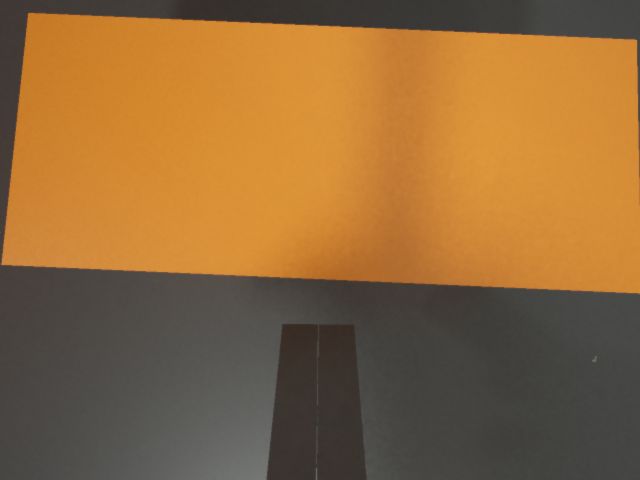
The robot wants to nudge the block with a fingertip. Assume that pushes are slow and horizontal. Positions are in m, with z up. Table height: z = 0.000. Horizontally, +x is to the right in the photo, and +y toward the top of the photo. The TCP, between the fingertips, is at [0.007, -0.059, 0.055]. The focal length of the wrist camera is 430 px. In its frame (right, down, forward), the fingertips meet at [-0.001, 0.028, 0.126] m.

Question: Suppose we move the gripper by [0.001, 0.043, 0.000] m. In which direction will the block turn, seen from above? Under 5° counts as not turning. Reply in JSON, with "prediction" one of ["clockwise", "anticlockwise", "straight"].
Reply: {"prediction": "straight"}

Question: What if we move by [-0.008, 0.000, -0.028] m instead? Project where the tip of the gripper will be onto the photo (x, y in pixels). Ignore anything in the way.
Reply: [296, 325]

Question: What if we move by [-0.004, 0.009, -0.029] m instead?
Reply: [306, 300]
